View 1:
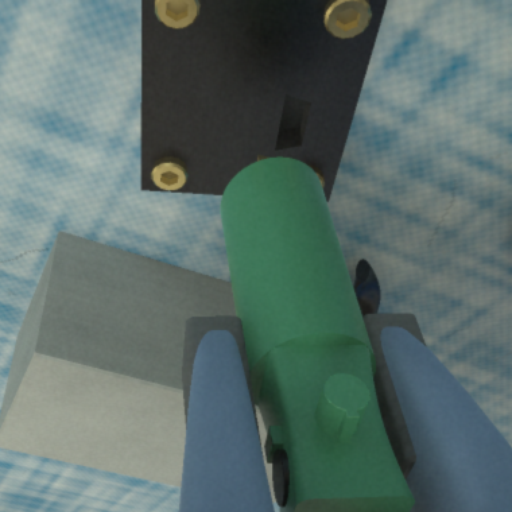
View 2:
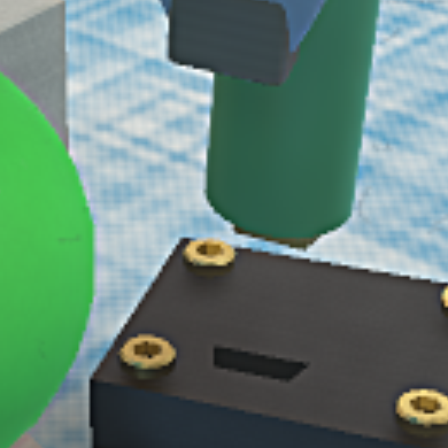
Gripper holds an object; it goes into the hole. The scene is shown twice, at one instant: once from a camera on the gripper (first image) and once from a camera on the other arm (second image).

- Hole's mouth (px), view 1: (293, 124)
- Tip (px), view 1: (266, 183)
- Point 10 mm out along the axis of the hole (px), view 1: (295, 163)
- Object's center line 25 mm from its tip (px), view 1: (292, 295)
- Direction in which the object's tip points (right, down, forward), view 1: [-0.05, -0.75, 0.66]
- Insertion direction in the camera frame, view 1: [0.06, -0.81, 0.59]
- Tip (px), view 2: (274, 232)
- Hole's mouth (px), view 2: (256, 364)
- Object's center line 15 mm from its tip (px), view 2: (285, 130)
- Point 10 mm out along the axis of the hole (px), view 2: (257, 293)
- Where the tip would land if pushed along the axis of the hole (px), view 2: (271, 343)
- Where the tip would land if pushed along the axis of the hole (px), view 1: (264, 120)
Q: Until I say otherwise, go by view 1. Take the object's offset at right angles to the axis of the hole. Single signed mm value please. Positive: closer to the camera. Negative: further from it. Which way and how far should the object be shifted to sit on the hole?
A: -1
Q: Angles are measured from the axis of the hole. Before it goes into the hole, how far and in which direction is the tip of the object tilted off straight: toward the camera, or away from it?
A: 4.3° away from the camera
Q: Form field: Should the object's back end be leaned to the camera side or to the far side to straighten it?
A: The back end should be leaned 4.3° to the far side.
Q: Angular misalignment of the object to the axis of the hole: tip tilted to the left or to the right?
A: Left
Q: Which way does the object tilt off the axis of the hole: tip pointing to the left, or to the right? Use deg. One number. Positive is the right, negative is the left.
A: -7.1
